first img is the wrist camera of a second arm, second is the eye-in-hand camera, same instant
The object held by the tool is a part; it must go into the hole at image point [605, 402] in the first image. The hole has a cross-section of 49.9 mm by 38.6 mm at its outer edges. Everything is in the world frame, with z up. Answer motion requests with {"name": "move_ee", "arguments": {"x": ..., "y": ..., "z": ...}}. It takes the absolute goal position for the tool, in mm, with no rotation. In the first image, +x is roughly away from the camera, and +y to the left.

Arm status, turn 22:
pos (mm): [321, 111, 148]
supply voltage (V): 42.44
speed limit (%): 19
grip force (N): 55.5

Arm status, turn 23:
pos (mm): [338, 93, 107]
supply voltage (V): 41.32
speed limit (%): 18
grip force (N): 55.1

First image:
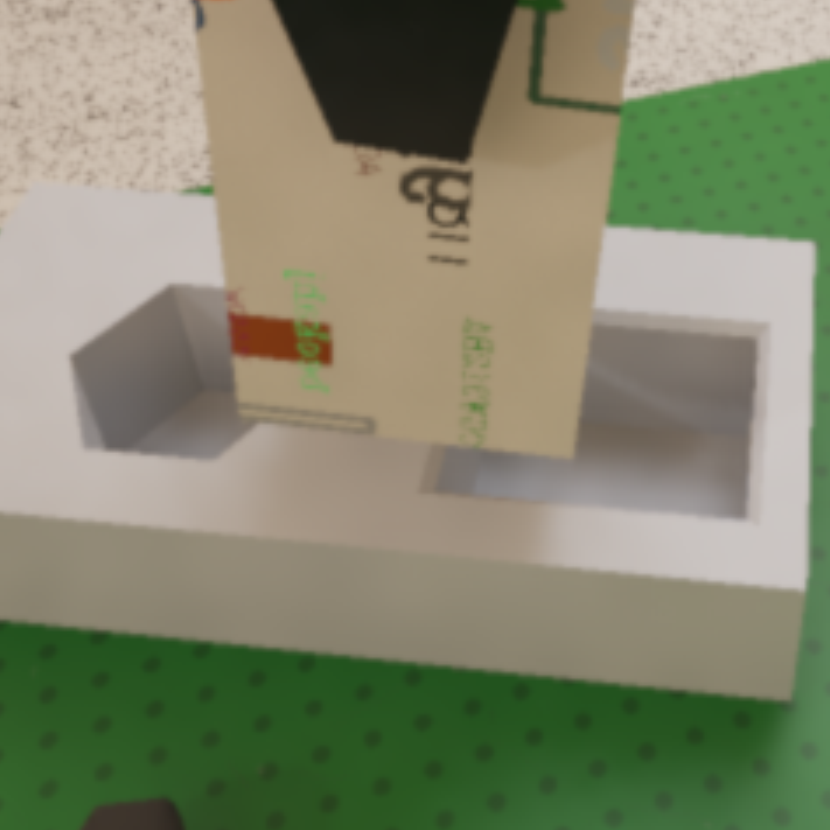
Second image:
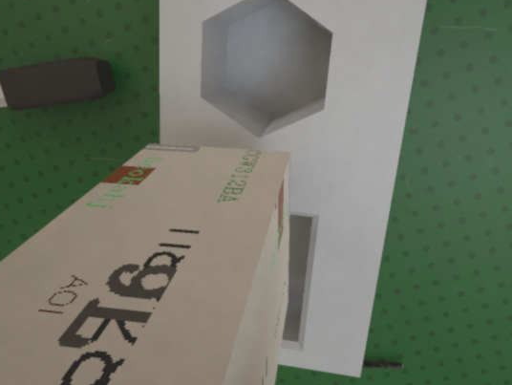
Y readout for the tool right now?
93
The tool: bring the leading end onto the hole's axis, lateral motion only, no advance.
{"name": "move_ee", "arguments": {"x": 340, "y": 65, "z": 107}}
